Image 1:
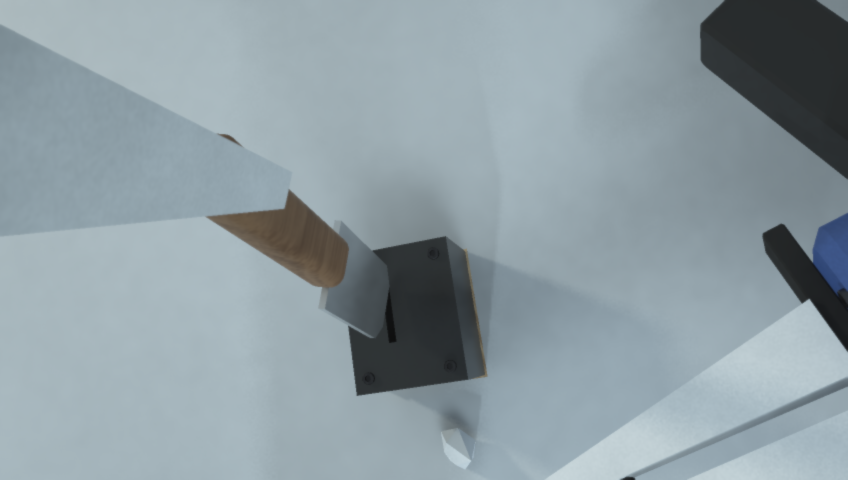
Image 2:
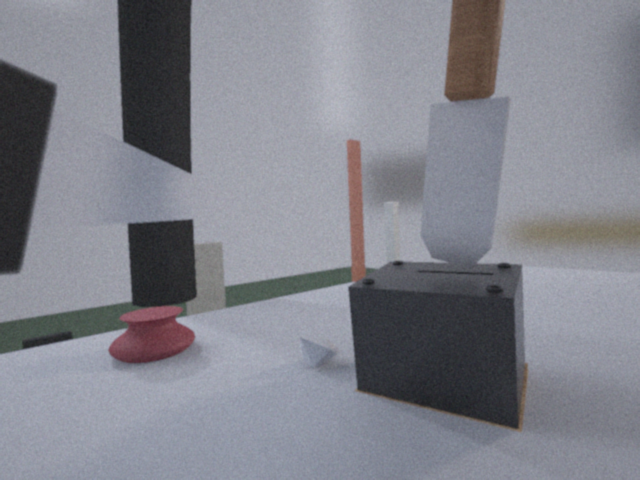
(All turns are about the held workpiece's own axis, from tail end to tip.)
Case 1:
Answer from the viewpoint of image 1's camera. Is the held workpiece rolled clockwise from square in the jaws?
no

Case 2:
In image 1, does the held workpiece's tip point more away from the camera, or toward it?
away

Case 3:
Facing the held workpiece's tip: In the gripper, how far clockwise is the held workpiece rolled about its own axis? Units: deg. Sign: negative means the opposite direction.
9

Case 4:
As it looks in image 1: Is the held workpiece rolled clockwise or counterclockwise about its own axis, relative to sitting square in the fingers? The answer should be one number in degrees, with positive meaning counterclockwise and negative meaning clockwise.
9

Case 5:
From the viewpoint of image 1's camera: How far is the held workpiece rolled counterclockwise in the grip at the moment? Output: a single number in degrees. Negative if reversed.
9
